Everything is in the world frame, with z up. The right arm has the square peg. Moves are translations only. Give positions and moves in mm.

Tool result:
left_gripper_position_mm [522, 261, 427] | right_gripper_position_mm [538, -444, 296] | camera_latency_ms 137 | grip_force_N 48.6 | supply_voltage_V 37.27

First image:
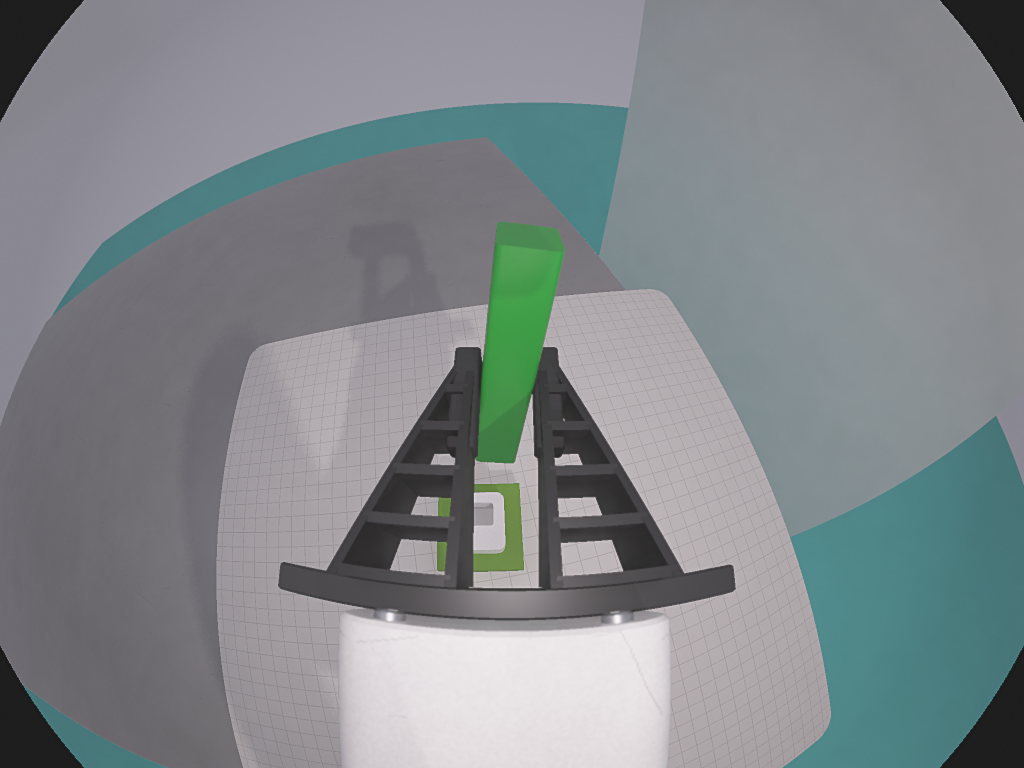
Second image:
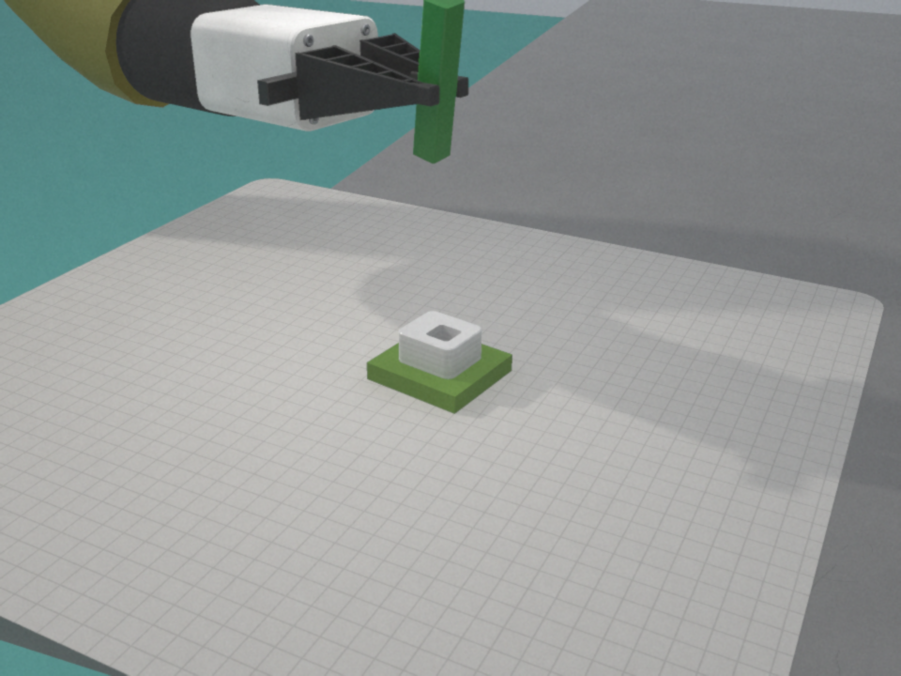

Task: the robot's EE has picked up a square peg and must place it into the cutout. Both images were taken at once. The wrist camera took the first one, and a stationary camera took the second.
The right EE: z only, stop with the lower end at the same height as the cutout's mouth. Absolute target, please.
[538, -444, 208]

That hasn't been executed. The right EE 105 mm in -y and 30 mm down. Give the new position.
[538, -549, 266]
